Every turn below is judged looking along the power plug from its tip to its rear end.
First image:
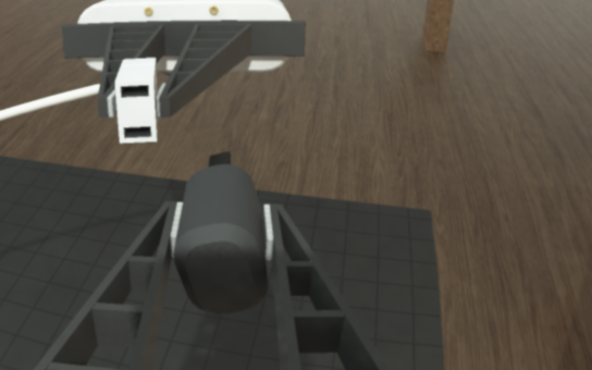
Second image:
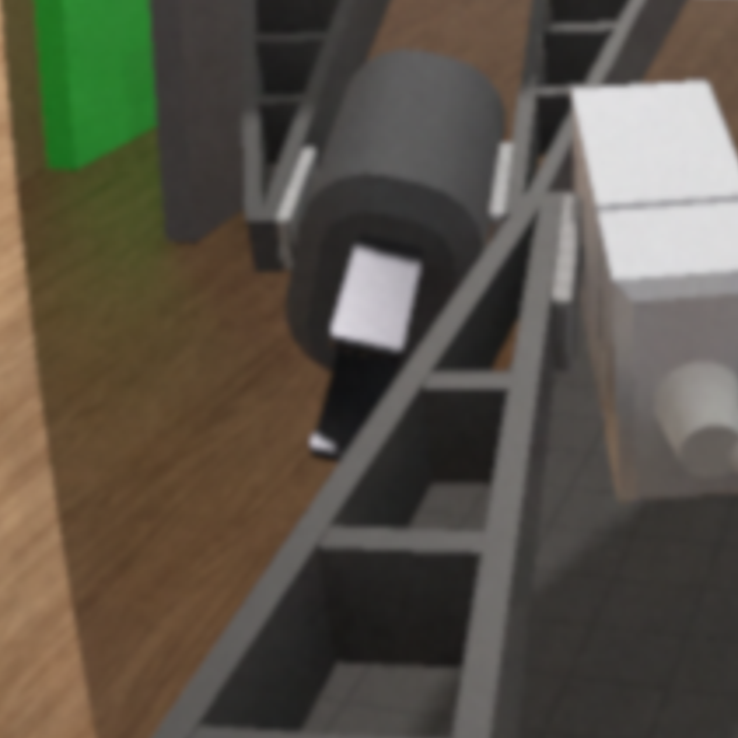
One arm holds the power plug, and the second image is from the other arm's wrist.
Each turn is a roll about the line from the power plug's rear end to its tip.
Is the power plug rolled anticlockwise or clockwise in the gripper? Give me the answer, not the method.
clockwise
